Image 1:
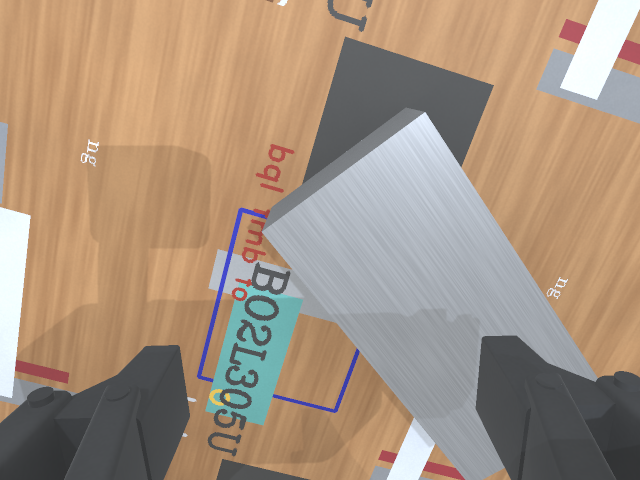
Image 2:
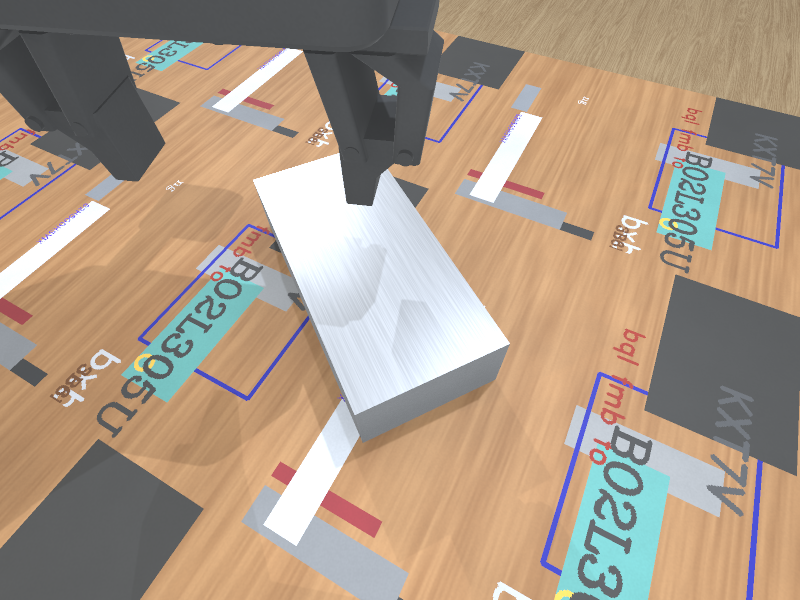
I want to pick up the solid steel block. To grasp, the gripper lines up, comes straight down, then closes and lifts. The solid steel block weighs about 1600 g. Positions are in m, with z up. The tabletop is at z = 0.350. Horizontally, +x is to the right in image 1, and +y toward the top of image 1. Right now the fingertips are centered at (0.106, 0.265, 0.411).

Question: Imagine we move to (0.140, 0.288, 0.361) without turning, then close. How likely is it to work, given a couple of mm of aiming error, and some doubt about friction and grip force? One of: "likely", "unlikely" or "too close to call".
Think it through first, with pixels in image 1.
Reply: Open fingertips: (321, 232) and (538, 225)
Their height above the table: 0.011 m
Way in: a finger hits the solid steel block at (319, 216).
Answer: unlikely
